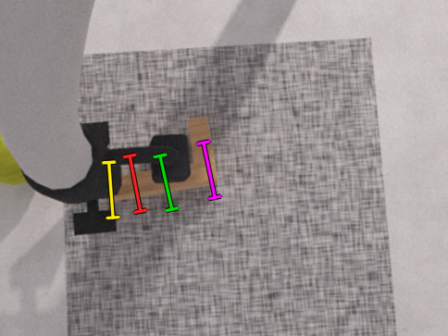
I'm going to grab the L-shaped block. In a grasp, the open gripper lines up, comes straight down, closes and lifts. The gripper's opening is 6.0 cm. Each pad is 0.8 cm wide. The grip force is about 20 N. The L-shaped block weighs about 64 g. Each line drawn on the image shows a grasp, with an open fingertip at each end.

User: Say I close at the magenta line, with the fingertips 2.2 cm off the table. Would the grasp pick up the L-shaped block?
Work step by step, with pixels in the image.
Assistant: Open fingertips: (203, 142) and (214, 197)
Way in: a finger hits the L-shaped block at (205, 139).
Answer: No.
